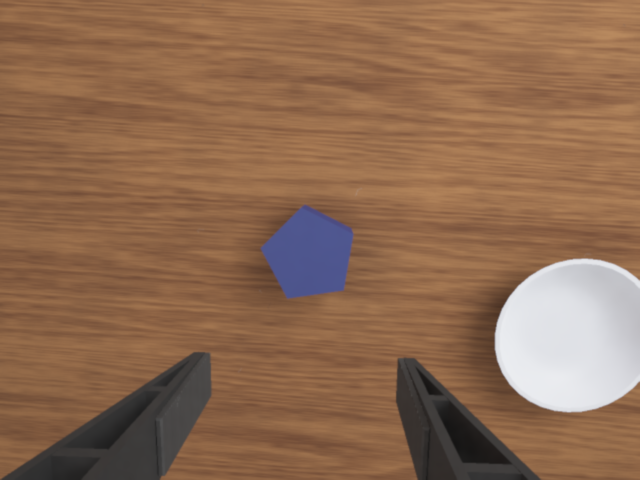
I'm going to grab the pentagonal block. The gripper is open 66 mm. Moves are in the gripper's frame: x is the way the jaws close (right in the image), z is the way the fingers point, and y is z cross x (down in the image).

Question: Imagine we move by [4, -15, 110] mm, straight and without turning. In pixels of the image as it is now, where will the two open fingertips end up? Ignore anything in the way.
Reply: [271, 268] and [377, 270]

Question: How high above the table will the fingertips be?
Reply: 41 mm

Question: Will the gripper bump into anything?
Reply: No.

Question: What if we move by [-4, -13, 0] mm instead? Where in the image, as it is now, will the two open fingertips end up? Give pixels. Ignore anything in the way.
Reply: [199, 337] and [386, 342]

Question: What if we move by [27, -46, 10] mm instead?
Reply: [288, 245] and [472, 248]
